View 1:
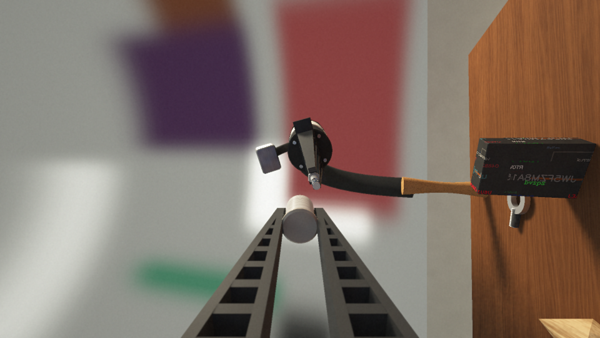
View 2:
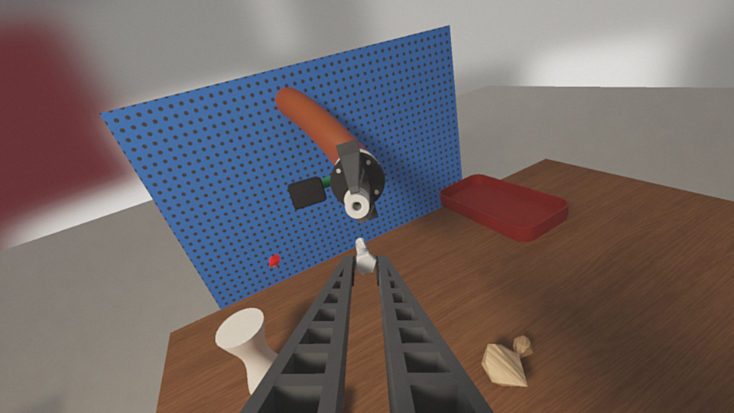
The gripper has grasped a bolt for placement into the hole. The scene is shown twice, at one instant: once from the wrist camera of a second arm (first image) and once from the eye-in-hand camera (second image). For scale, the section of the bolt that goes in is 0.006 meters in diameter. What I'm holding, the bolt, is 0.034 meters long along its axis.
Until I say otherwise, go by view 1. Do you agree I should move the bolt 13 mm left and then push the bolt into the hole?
Not yet. Tilt the bolt's rear end 4° to the near side, pivoting on its leading end. Then make that move, and guide it straight in.

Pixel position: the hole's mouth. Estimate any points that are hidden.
(300, 207)

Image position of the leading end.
(316, 186)

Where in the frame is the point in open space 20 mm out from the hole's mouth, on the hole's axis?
(300, 196)

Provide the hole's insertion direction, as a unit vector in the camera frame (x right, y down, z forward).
[0.00, 0.23, -0.97]

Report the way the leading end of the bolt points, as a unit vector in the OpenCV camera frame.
[0.01, 0.17, -0.99]

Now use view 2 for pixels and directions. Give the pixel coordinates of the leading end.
(360, 242)

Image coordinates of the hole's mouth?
(357, 206)

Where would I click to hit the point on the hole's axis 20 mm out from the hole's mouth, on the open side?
(357, 213)

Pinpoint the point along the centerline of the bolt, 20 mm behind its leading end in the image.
(363, 254)

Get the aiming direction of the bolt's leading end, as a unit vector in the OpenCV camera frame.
[-0.09, -0.19, 0.98]

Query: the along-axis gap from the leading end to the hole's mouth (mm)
39

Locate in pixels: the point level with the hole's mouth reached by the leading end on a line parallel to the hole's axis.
(359, 224)

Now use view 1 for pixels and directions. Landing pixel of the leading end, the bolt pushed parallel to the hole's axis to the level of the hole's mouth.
(320, 205)
